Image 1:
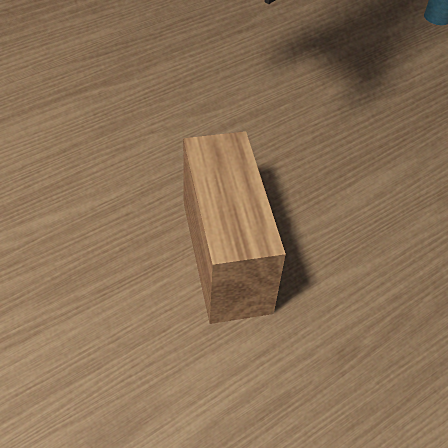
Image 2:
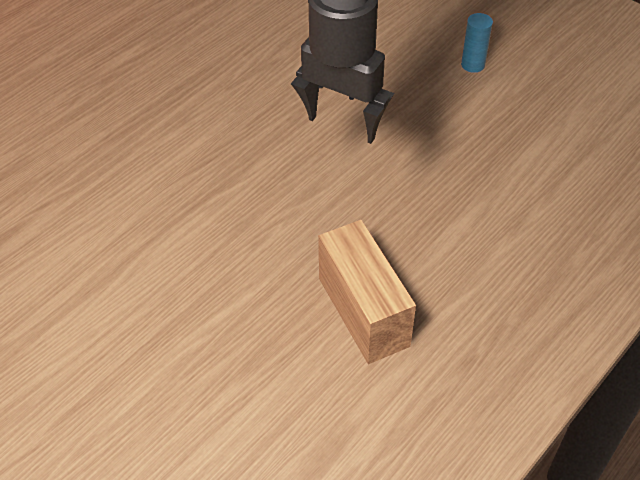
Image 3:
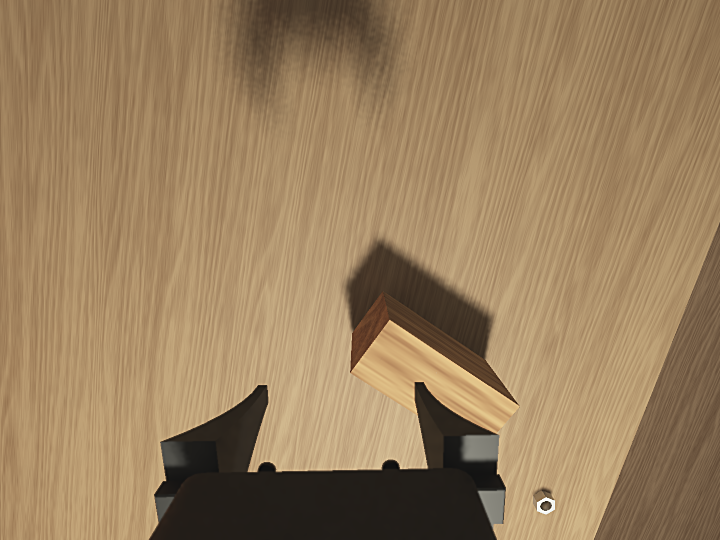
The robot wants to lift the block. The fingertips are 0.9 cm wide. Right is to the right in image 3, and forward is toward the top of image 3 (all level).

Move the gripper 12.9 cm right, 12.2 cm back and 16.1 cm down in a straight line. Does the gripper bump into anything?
Yes
